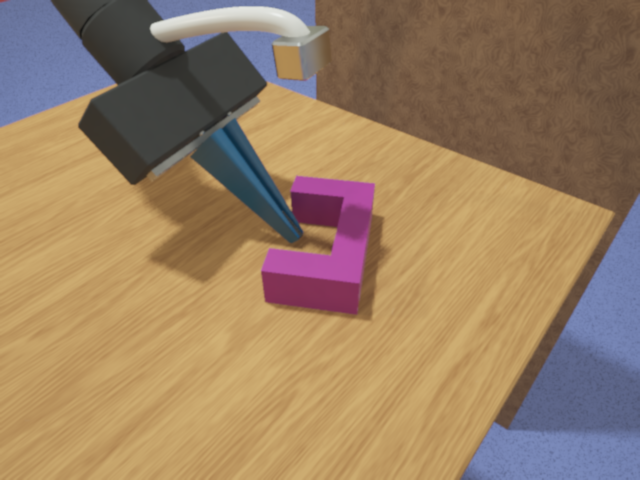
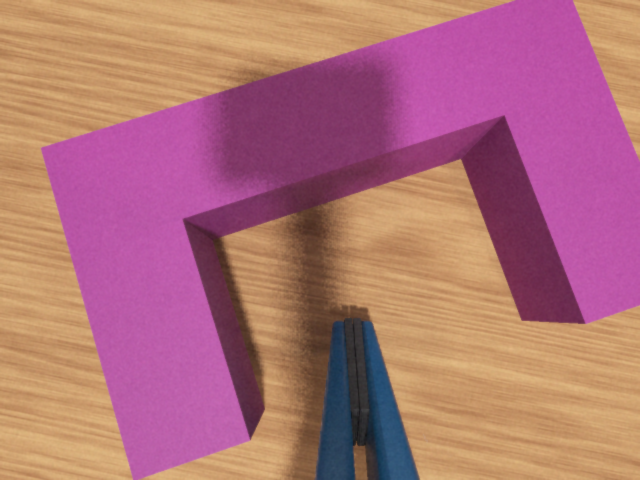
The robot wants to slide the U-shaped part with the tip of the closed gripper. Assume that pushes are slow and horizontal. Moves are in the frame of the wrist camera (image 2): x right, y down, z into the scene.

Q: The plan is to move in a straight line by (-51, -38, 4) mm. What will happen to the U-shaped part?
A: It slides, and turns clockwise by about 30° (seen from above).

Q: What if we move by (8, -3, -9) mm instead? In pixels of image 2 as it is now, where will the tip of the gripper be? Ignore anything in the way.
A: (388, 328)

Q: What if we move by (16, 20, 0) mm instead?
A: (416, 412)
